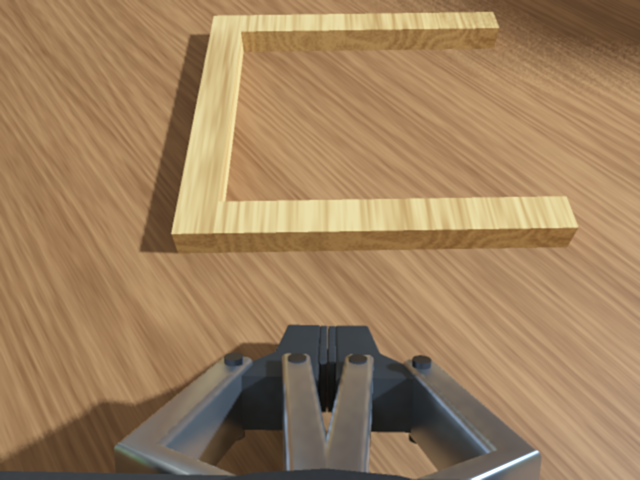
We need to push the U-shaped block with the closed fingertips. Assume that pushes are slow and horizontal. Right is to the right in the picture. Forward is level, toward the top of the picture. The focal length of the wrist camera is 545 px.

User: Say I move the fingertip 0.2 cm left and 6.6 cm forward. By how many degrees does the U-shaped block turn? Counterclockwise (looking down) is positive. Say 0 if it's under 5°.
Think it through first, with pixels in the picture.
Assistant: The push goes from (327, 347) to (321, 184).
In the picture, it goes mostly up.
The center of mass is at (320, 113).
The push's line passes through the center of mass.
Pushing up, through the center of mass, slides it with almost no turn.
Answer: 0
